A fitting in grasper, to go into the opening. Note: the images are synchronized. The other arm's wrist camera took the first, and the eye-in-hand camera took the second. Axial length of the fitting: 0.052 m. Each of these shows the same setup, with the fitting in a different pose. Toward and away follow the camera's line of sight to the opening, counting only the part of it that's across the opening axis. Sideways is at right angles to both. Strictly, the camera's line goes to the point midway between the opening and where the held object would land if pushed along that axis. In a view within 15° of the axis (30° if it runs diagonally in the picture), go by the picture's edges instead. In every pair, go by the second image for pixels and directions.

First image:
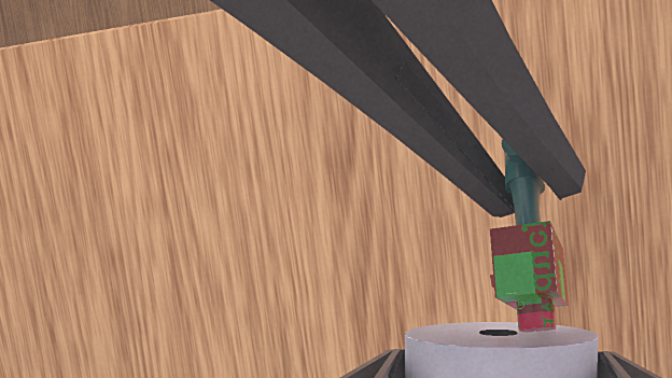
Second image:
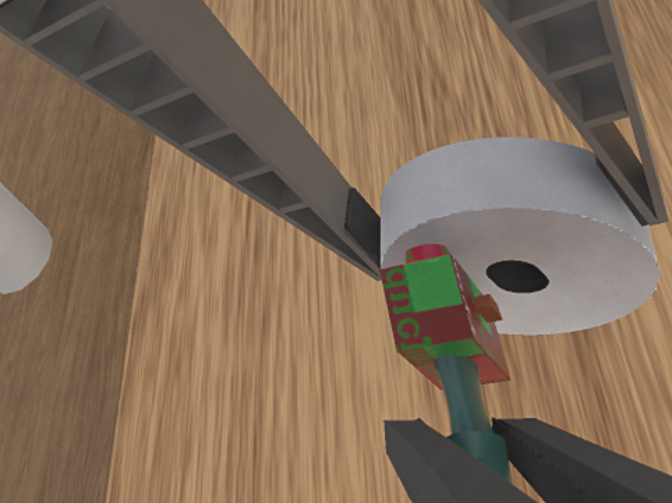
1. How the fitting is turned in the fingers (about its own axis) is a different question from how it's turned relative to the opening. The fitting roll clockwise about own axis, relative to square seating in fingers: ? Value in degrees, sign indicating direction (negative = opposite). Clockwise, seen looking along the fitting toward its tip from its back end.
-28
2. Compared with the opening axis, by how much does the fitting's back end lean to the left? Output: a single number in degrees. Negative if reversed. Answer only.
-10
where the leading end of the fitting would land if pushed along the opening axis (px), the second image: (427, 240)

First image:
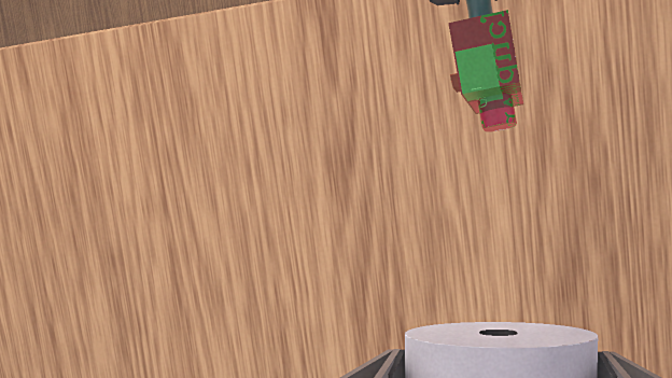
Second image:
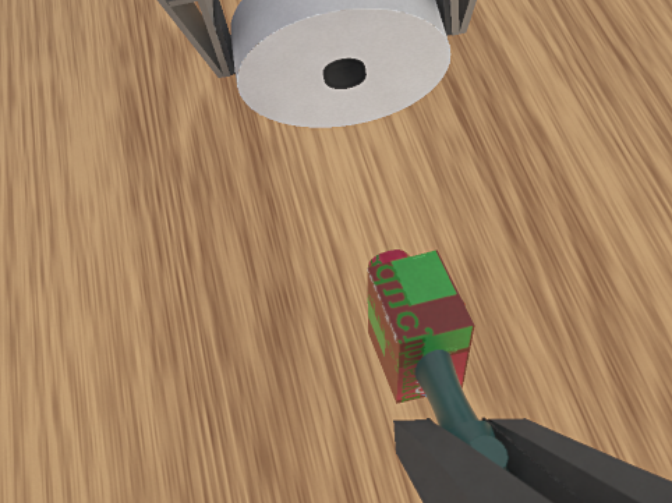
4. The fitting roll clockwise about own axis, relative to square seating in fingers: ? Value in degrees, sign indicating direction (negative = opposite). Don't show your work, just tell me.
-9
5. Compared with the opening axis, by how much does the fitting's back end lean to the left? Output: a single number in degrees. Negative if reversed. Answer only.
-11
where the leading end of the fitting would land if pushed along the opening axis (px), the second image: (342, 57)

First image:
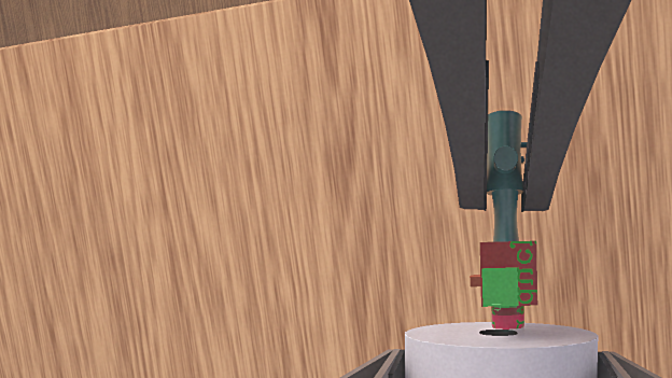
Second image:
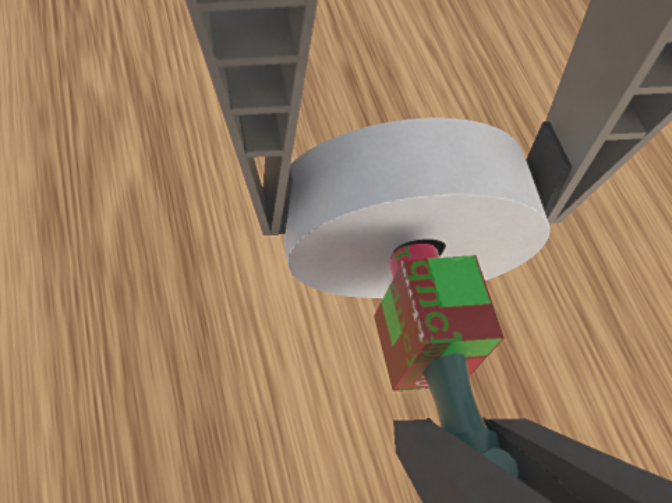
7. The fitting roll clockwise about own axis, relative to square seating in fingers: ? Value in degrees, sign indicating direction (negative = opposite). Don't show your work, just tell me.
0
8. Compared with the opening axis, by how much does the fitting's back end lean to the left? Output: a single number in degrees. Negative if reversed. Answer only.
-2
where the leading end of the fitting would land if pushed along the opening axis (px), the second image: (409, 245)

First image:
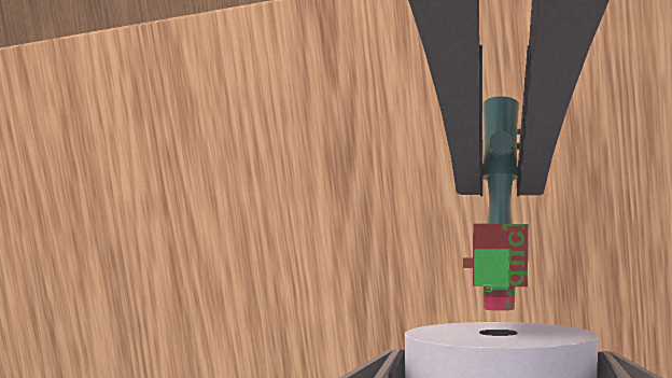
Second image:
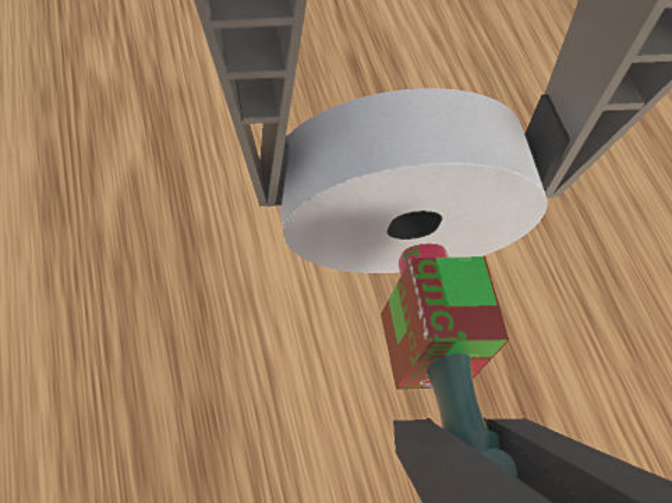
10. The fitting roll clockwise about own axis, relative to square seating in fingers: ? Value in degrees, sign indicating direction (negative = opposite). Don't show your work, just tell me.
0
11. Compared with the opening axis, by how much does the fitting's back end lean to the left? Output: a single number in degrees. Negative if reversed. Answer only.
0
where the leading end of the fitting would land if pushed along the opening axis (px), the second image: (414, 225)

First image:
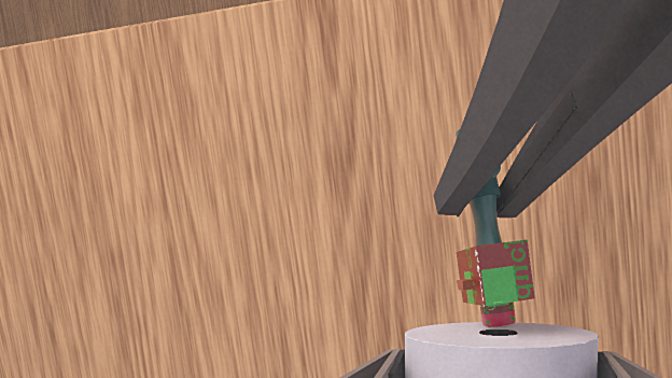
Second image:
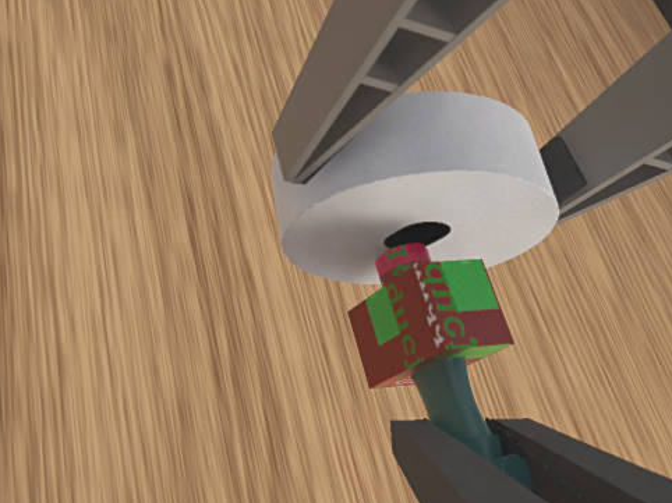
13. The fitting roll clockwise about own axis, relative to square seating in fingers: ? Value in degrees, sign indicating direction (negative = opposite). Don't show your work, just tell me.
+15
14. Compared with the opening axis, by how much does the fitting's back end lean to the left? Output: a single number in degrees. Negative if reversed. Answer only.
-5
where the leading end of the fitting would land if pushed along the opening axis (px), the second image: (397, 246)

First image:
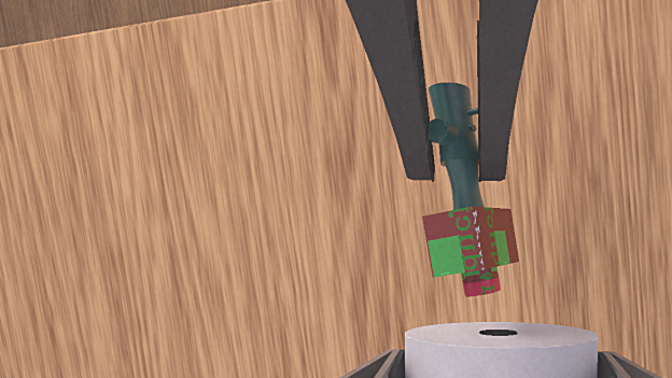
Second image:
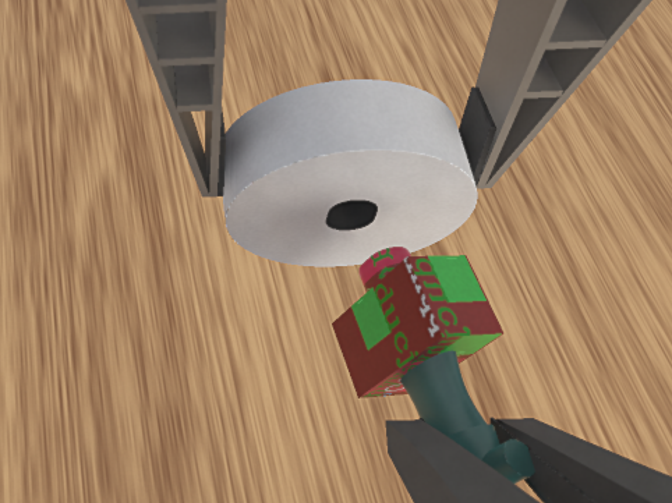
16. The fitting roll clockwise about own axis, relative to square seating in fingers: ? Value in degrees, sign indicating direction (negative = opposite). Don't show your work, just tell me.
+21
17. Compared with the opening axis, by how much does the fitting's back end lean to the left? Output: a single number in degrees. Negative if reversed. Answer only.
-10
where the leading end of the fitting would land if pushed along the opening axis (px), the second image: (372, 213)
